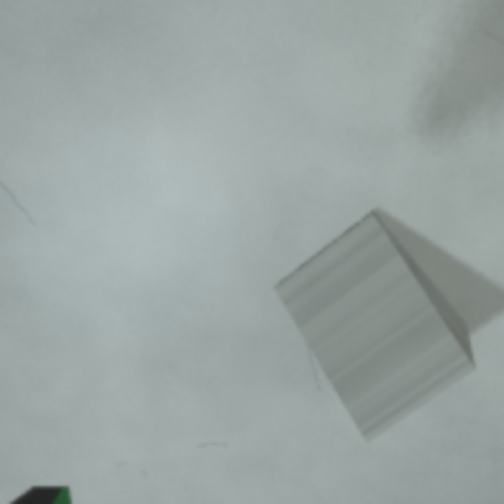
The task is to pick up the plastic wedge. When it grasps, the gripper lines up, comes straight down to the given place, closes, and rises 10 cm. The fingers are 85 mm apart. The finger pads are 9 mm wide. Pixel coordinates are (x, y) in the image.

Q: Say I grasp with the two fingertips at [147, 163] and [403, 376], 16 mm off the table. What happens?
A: A finger hits the plastic wedge on the way in.
